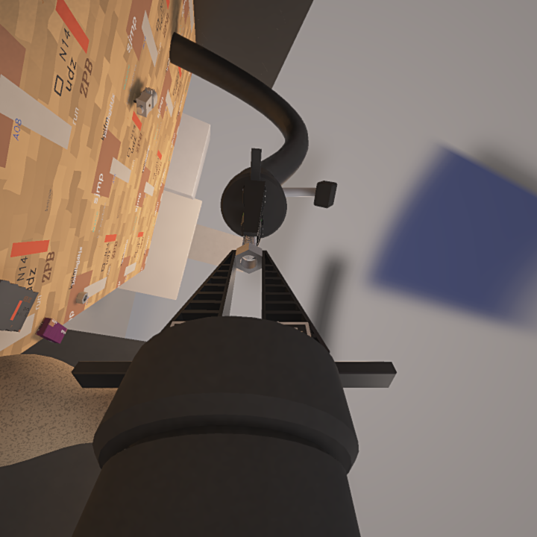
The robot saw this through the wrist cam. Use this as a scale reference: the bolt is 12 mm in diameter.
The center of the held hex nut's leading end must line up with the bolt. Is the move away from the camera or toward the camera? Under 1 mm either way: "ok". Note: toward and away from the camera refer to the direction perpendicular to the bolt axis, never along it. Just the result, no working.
Away
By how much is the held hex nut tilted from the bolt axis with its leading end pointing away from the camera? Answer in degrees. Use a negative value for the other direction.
-2
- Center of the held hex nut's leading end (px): (249, 254)
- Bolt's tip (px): (248, 253)
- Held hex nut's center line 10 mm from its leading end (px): (248, 262)
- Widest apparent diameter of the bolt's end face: 14 px
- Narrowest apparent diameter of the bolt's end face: 12 px
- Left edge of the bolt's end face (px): (241, 252)
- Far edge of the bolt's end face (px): (247, 259)
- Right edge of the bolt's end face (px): (255, 254)
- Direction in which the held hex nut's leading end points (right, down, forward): [-0.01, -0.62, 0.78]
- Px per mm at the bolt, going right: 1.2
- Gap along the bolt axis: 8 mm
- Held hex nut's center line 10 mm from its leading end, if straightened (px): (248, 261)
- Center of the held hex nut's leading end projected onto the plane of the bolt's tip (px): (250, 249)
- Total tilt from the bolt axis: 2°
